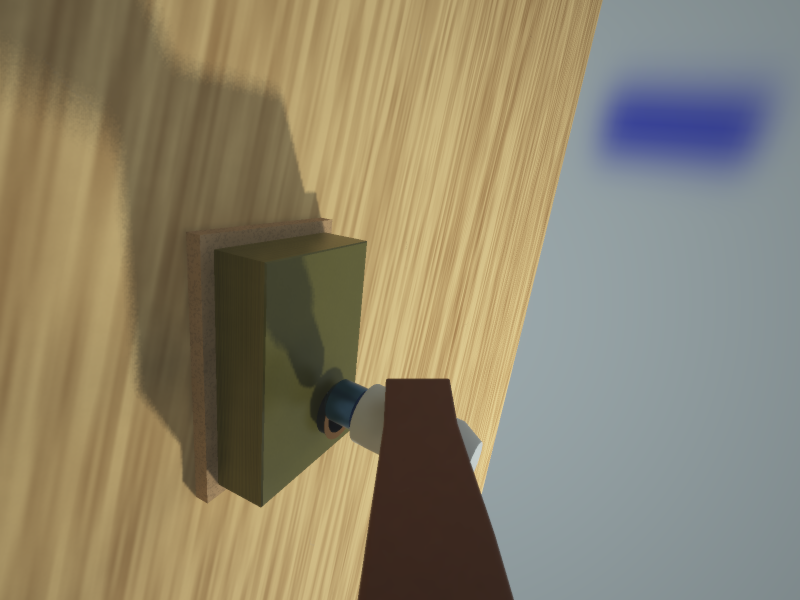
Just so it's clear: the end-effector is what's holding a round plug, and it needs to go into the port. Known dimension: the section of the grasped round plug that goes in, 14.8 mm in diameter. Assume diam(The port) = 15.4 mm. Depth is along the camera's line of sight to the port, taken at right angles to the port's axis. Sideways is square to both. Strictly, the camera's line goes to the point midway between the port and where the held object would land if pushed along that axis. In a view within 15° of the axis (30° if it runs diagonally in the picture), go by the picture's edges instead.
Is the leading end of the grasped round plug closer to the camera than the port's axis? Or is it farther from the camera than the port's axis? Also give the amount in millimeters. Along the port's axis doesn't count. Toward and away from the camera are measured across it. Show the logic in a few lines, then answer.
Tip at (333, 396), port at (340, 412)
Gap along the axis ≈ 1.4 mm
Pushed straight in, it lands at (330, 395)
Its miss has a component of 15.7 px closer to the camera
Scale that way ≈ 1.29 px/mm
Offset = 15.7 / 1.29 = 12.2 mm
Answer: 12.2 mm closer
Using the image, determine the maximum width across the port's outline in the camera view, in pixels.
43
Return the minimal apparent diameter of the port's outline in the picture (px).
19
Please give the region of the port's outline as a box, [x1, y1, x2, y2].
[328, 391, 352, 432]
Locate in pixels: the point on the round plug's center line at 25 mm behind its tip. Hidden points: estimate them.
(395, 426)
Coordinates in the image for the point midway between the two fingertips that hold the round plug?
(416, 426)
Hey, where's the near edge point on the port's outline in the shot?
(331, 408)
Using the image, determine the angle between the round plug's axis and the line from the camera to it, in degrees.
62
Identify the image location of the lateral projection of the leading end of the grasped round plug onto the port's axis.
(343, 413)
